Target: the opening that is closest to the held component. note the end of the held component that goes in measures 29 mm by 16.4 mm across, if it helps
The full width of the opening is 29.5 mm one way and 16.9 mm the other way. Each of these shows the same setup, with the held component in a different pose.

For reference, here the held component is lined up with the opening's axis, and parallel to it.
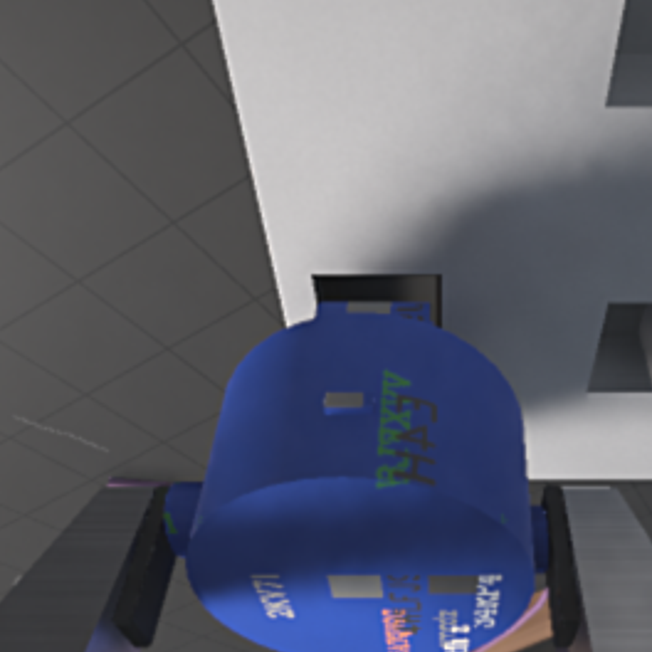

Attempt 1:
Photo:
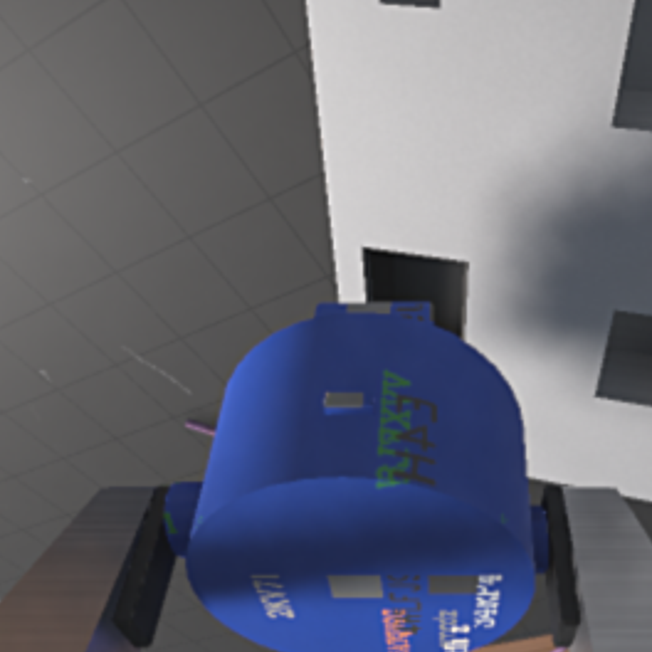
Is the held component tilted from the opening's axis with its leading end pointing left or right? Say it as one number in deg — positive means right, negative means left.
-14
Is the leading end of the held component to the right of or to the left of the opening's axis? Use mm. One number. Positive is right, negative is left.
-2
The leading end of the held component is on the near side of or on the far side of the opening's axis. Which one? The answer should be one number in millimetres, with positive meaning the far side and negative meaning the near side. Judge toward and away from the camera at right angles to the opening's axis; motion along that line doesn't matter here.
-7
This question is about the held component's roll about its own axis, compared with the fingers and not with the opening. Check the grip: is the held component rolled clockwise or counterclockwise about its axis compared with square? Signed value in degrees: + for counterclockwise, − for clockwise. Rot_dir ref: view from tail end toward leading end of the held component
0
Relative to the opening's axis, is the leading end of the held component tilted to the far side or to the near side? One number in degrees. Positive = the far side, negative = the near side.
0
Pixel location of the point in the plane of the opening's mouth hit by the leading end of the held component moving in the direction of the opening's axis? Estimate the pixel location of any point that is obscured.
(414, 294)
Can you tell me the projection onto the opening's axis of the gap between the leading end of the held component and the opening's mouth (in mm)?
20
